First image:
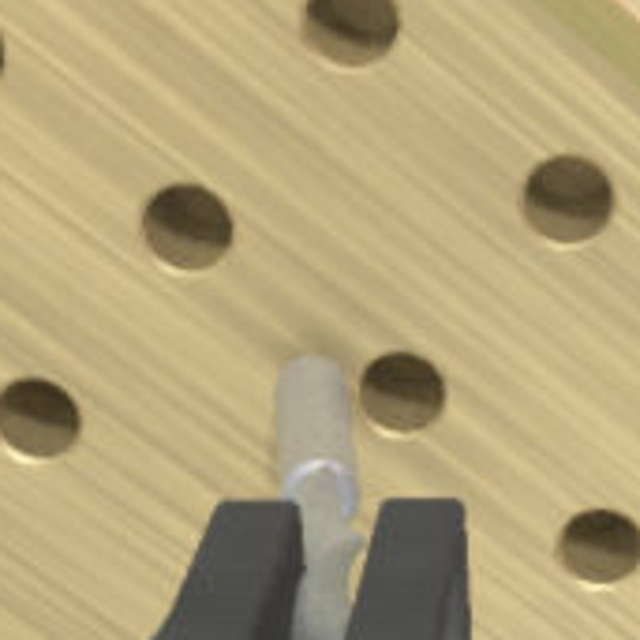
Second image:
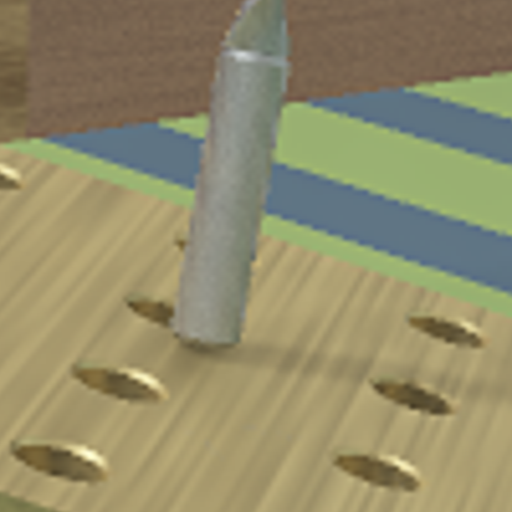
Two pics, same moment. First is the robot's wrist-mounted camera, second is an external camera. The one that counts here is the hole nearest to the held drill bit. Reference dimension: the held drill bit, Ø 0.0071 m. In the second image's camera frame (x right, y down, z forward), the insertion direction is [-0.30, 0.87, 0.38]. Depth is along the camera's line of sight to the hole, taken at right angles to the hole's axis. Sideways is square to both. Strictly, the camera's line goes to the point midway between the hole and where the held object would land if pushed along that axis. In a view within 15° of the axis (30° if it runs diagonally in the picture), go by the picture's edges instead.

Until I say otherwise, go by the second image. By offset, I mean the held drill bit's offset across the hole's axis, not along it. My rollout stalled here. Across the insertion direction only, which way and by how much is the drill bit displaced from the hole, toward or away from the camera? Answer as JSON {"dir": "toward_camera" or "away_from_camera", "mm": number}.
{"dir": "toward_camera", "mm": 8}
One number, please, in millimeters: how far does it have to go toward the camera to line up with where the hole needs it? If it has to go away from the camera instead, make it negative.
-8 mm
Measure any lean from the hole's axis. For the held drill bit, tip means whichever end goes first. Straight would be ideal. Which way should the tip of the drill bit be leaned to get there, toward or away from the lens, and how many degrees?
Away from the lens, 7°
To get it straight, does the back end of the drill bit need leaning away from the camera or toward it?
Toward the camera
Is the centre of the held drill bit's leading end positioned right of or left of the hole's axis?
right
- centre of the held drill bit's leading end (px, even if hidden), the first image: (311, 386)
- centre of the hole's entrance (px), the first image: (401, 395)
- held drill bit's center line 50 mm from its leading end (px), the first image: (329, 599)
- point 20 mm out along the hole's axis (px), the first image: (379, 473)
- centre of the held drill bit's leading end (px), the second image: (204, 341)
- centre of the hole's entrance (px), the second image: (170, 312)
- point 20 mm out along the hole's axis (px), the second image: (223, 129)
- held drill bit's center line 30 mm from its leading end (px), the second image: (257, 46)
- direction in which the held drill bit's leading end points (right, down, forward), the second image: [-0.20, 0.94, 0.27]
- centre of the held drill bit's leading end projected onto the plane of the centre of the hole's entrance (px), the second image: (202, 346)
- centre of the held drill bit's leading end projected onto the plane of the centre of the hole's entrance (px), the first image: (311, 384)
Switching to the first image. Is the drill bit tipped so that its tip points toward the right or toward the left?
Its tip points toward the left.
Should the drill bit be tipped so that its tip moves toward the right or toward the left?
Its tip should move toward the right.
